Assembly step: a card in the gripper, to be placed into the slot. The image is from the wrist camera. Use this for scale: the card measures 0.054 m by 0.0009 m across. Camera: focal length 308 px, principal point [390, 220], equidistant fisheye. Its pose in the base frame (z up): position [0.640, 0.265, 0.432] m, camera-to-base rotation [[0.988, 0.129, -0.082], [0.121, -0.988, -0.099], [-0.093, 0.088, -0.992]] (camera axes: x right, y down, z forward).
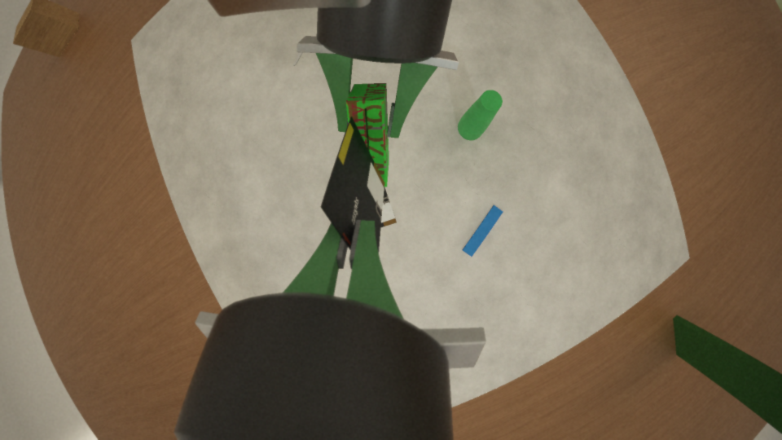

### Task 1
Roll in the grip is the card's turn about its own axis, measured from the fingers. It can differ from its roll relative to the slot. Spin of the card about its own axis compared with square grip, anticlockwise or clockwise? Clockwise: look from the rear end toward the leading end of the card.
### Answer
anticlockwise
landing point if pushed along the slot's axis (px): [368, 150]
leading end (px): [368, 151]
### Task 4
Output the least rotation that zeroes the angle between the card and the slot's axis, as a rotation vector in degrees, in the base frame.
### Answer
[0, 0, 0]
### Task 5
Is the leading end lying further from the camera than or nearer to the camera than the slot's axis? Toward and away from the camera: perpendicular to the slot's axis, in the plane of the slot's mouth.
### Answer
further
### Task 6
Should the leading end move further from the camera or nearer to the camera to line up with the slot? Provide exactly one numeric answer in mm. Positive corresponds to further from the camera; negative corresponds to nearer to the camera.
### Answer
-3
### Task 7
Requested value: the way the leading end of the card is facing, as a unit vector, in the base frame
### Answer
[-0.12, 0.60, -0.79]
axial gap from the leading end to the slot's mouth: 1 mm
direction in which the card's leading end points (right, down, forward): [0.03, -0.68, 0.73]
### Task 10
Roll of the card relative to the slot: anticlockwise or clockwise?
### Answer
anticlockwise
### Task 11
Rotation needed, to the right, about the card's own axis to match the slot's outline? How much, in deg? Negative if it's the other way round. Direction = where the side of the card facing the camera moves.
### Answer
20
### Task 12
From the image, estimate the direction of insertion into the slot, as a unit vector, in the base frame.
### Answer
[-0.11, 0.60, -0.79]
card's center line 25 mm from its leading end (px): [364, 172]
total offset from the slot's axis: 3 mm
